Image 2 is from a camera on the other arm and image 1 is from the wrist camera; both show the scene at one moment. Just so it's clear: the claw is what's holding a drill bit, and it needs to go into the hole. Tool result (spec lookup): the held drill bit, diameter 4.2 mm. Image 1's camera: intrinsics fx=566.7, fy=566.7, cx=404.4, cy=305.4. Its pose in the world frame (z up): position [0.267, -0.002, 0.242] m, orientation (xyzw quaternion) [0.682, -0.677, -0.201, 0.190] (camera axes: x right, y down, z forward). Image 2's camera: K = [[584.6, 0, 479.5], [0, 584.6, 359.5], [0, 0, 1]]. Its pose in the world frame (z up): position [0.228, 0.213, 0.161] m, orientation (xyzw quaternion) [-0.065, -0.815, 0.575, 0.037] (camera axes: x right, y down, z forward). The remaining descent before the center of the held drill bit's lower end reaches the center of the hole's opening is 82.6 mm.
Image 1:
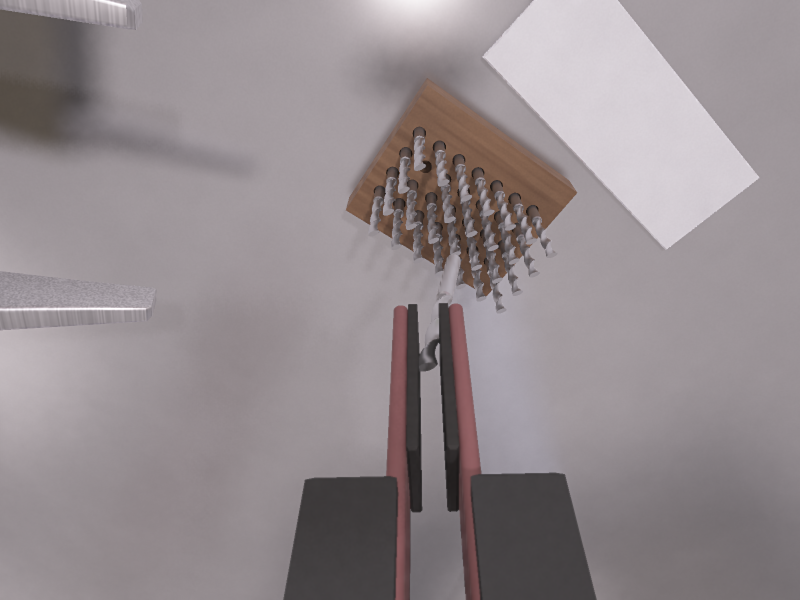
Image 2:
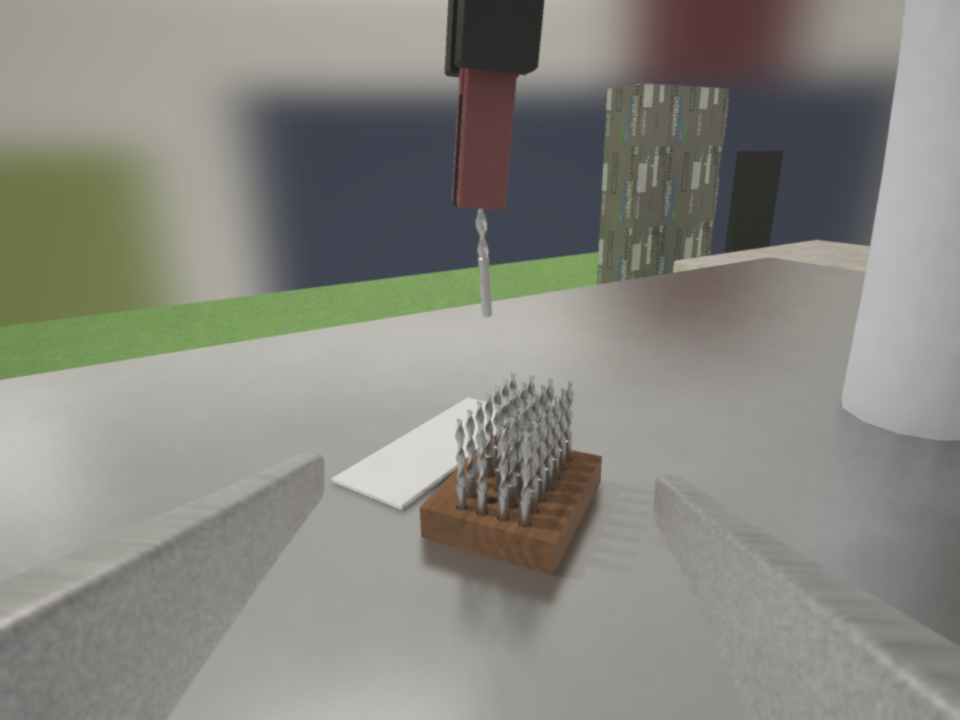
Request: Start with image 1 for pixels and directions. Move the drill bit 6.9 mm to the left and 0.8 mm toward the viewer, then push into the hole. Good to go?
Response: No. Swing the drill bit's tail end 9° to the right and 5° away from the viewer, pivoting on its leading end. Then make that move, and guide it straight in.
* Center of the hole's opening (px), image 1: [425, 166]
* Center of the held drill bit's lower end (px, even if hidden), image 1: [453, 260]
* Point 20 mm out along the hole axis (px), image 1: [426, 183]
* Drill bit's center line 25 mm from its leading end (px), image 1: [443, 299]
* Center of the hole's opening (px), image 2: [491, 500]
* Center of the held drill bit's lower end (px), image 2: [487, 315]
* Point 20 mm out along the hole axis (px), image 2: [491, 460]
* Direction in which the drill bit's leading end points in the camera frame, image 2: [0.07, 0.87, 0.49]
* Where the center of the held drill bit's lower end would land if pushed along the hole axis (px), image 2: [489, 492]
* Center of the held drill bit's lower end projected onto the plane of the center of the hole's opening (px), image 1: [442, 167]

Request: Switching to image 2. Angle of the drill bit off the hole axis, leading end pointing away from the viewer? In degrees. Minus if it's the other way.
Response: +10

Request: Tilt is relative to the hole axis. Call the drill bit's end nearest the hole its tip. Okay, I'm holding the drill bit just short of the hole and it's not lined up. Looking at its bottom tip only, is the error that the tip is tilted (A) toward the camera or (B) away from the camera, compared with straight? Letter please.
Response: B
